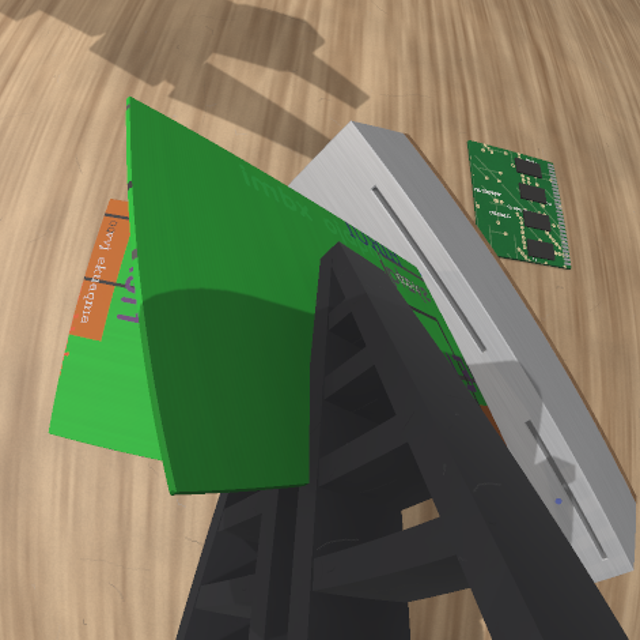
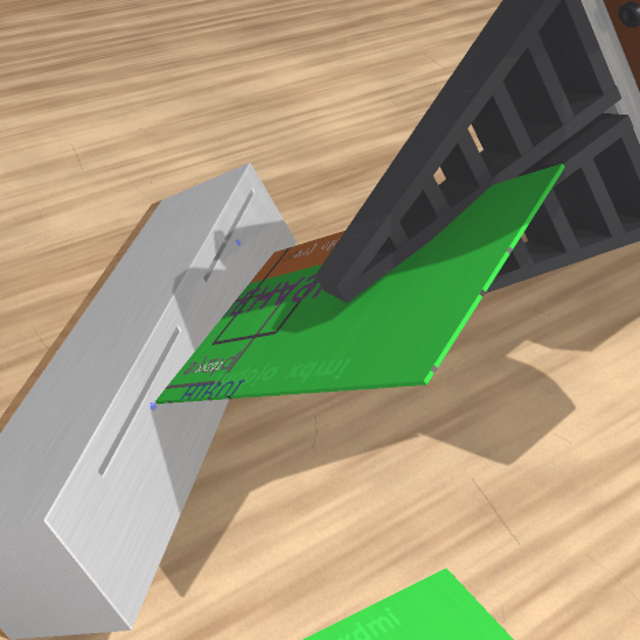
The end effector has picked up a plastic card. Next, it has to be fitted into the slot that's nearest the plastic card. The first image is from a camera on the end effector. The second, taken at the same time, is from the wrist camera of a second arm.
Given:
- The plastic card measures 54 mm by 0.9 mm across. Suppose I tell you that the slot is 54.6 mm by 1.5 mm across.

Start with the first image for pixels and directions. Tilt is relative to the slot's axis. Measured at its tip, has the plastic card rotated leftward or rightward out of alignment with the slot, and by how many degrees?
Rightward, 8°
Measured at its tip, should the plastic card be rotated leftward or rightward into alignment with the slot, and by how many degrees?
Leftward, 8°
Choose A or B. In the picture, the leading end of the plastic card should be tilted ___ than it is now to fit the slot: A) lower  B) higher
B
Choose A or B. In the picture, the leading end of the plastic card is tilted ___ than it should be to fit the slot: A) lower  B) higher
A
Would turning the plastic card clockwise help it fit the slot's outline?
Yes.
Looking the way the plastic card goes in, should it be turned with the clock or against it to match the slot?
With it
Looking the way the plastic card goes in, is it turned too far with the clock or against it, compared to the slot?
Against it
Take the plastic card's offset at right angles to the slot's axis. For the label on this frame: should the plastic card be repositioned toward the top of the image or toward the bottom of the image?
Top
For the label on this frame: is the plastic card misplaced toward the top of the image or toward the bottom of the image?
Bottom
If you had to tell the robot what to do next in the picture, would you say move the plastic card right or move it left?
I'd say move it left.
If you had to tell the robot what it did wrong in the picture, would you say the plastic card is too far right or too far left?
I'd say it's too far right.
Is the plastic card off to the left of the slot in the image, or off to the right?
It's off to the right.
